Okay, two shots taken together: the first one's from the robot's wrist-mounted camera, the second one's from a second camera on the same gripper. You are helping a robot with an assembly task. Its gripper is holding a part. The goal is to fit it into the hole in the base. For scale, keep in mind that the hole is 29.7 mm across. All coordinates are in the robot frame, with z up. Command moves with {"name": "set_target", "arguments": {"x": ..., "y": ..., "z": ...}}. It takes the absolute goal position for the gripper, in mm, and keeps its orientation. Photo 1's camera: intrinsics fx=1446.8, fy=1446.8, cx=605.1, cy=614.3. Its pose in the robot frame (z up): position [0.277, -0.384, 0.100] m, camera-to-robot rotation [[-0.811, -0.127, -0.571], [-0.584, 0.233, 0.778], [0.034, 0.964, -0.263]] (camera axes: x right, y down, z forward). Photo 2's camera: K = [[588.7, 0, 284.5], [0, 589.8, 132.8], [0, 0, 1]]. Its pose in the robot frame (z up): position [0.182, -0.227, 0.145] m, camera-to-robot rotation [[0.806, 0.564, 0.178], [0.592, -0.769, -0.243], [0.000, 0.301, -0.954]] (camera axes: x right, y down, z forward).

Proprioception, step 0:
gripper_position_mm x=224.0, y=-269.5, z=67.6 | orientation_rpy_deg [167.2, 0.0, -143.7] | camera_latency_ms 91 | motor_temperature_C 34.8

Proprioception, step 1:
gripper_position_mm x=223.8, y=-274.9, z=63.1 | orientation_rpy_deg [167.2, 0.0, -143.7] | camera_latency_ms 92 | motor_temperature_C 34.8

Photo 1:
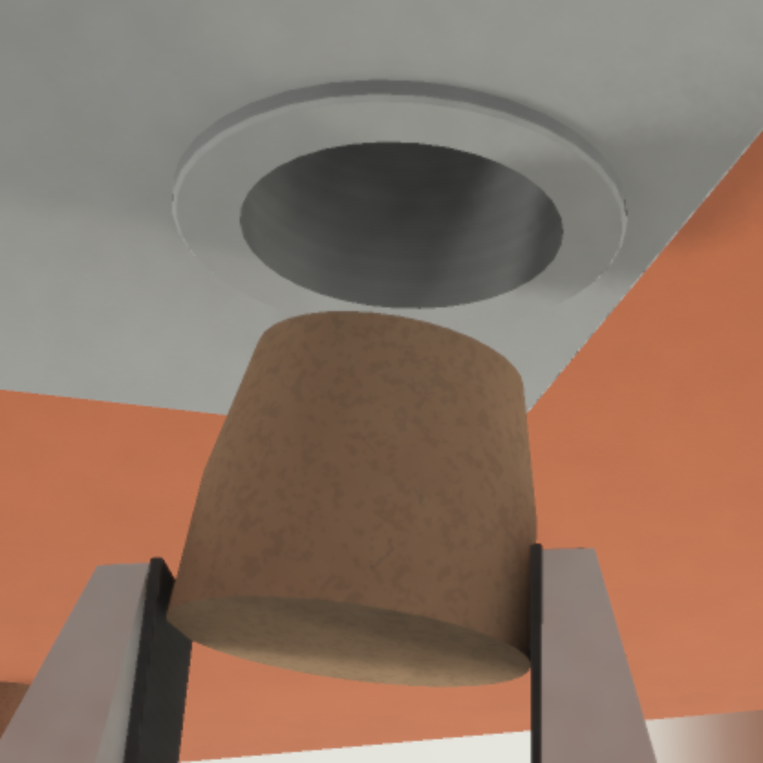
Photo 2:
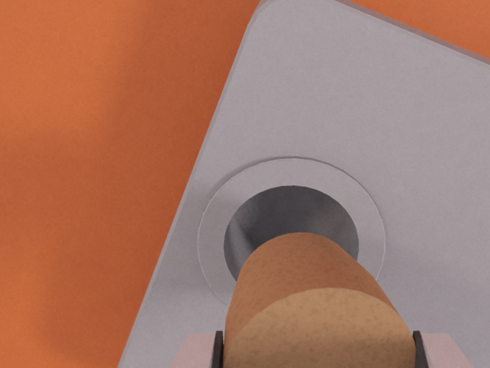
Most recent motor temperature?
34.8 C

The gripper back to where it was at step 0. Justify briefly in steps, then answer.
Now at x=223.8, y=-274.9, z=63.1
Move by x=0.2, y=5.4, z=4.5
x: 223.8 + 0.2 = 224.0
y: -274.9 + 5.4 = -269.5
z: 63.1 + 4.5 = 67.6
So: {"name": "set_target", "arguments": {"x": 224.0, "y": -269.5, "z": 67.6}}

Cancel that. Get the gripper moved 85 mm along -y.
{"name": "set_target", "arguments": {"x": 223.8, "y": -359.9, "z": 63.1}}

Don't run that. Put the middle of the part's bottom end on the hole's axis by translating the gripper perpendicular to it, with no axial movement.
{"name": "set_target", "arguments": {"x": 222.6, "y": -274.8, "z": 63.1}}
